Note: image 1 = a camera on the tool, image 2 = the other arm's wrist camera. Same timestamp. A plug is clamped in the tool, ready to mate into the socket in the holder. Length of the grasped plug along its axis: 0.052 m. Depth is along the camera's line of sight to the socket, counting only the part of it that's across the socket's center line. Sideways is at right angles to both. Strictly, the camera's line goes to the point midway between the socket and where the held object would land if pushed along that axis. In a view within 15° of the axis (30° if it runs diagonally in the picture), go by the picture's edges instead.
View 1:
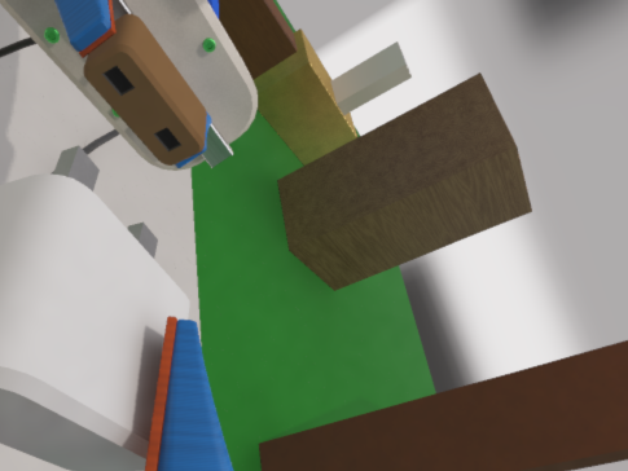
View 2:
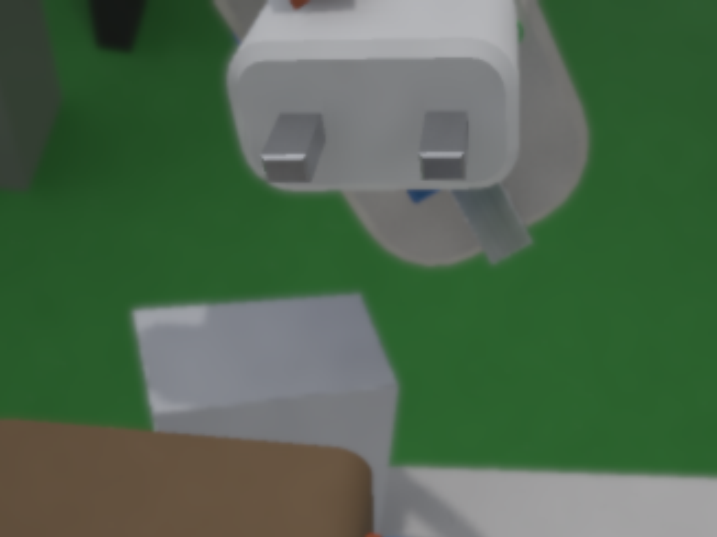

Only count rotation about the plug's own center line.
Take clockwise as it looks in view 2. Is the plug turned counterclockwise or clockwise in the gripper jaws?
Clockwise
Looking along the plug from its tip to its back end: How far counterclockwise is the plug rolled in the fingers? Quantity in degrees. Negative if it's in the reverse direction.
-26.0
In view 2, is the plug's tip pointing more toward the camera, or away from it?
Toward
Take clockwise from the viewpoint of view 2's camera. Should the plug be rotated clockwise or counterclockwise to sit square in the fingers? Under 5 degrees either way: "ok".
Counterclockwise
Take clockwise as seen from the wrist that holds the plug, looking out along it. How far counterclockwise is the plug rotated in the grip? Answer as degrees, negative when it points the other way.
26.0
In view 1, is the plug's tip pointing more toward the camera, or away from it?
Away
